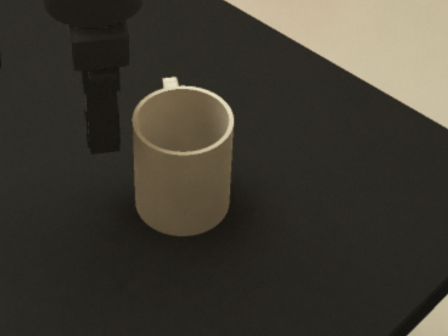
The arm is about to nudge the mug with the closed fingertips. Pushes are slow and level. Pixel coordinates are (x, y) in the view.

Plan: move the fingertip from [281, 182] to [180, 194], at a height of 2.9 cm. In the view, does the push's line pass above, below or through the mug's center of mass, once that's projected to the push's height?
Below it

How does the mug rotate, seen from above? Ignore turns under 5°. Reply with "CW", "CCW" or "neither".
CW
